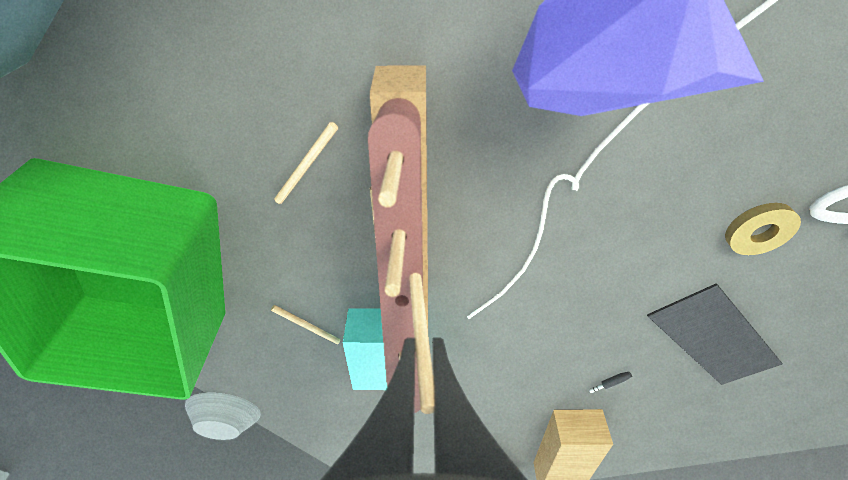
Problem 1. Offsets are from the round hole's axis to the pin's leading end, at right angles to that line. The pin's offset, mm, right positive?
4.7 mm
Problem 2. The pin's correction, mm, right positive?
-4.7 mm
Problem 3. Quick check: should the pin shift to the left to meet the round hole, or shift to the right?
It should shift to the left.
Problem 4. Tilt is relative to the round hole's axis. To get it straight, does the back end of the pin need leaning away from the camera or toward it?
Toward the camera
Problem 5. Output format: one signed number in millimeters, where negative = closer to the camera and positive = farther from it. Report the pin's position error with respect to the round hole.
-13.0
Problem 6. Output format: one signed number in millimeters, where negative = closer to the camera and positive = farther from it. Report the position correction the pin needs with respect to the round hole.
13.0
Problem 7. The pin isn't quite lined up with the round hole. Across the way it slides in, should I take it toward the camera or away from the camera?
away
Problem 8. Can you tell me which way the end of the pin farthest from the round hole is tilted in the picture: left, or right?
Right
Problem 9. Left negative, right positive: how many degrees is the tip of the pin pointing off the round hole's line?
-6°
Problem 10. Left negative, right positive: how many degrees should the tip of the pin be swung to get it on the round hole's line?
6°
